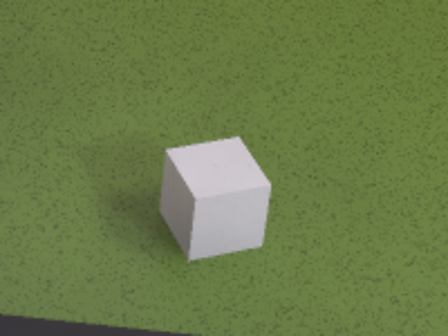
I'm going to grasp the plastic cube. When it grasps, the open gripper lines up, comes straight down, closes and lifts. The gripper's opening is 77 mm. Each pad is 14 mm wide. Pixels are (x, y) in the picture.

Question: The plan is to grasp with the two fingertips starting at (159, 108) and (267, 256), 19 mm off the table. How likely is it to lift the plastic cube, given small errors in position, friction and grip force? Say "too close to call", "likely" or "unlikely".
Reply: likely
